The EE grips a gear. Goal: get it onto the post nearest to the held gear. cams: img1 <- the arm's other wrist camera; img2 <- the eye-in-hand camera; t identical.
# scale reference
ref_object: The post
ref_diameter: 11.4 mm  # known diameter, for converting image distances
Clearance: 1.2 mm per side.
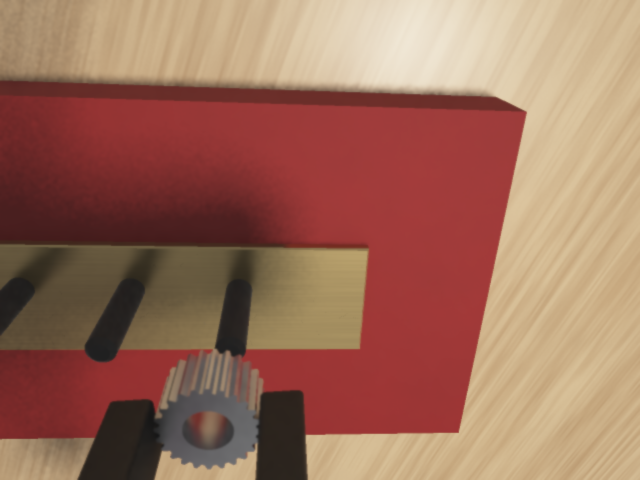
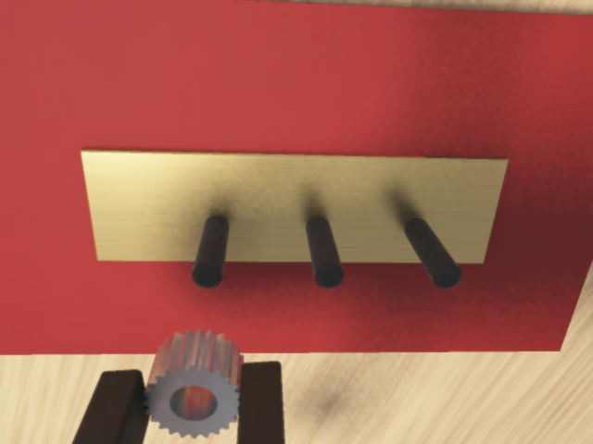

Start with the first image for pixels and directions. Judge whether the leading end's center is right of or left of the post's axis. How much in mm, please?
2.8 mm left

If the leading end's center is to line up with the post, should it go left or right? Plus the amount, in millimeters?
2.8 mm right

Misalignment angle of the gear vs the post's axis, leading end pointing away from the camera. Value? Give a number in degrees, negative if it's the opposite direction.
0

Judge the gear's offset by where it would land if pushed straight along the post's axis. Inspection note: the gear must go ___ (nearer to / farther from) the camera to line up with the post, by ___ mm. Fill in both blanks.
Farther from, 11.5 mm

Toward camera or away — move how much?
11.5 mm away from the camera.

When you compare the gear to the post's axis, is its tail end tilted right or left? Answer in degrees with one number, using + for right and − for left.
0

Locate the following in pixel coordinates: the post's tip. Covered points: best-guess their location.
[229, 353]

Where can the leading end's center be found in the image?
[215, 388]

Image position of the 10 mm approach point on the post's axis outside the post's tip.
[227, 371]

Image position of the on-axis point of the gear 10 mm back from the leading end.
[211, 413]

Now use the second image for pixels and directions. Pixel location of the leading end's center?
[200, 364]

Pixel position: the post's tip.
[206, 278]

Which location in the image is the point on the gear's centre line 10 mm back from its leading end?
[196, 387]

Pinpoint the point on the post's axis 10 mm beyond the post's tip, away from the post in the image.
[203, 293]

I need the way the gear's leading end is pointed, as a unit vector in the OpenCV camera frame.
[-0.06, -0.44, 0.90]

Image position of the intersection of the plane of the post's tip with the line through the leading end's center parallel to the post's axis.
[210, 305]

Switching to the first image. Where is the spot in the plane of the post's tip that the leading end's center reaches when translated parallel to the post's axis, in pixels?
[226, 325]

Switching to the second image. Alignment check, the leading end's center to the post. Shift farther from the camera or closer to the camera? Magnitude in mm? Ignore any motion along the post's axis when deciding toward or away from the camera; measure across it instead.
11.5 mm closer

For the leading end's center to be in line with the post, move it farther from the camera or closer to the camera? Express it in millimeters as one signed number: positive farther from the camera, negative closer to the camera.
-11.5
